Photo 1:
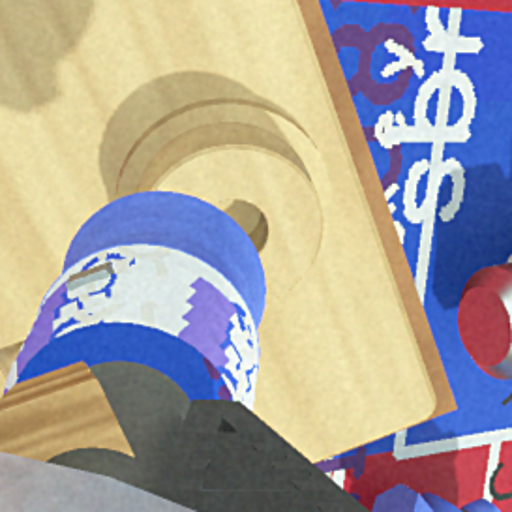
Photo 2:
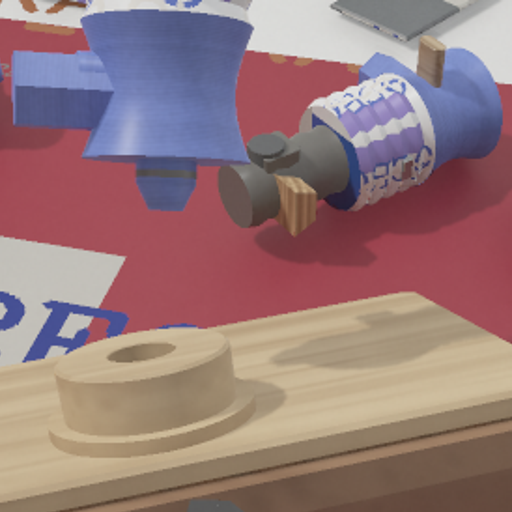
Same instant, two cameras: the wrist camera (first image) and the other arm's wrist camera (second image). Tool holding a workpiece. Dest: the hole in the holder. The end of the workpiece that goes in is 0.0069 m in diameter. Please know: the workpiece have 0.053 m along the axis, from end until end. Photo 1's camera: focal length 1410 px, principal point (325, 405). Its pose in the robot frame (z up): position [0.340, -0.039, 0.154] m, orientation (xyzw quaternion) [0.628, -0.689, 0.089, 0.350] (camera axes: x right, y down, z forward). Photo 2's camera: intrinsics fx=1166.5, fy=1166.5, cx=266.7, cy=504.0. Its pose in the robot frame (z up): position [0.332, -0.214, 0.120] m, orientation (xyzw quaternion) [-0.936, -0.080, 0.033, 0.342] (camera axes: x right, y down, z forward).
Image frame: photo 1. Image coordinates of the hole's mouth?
(232, 233)
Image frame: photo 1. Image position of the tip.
(169, 269)
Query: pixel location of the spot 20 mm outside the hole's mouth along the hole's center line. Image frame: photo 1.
(258, 326)
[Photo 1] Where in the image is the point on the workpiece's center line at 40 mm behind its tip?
(114, 463)
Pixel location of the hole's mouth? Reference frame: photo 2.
(141, 351)
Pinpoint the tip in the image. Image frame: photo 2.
(165, 210)
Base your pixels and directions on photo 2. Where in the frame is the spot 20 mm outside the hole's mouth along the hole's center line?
(109, 171)
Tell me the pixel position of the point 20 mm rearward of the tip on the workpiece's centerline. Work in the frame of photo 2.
(167, 24)
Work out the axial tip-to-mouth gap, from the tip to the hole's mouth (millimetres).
14 mm
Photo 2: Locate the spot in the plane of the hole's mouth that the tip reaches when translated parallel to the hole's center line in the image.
(185, 330)
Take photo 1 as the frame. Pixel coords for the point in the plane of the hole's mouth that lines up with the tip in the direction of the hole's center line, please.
(157, 206)
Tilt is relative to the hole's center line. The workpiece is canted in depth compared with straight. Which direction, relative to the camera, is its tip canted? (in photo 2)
Toward the camera
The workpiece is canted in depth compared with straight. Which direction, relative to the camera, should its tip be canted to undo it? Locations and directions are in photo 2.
Away from the camera
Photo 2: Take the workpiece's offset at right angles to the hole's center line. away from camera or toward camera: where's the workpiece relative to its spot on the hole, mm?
away from camera, 7 mm
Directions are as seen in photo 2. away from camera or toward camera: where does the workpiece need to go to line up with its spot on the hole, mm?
toward camera, 7 mm
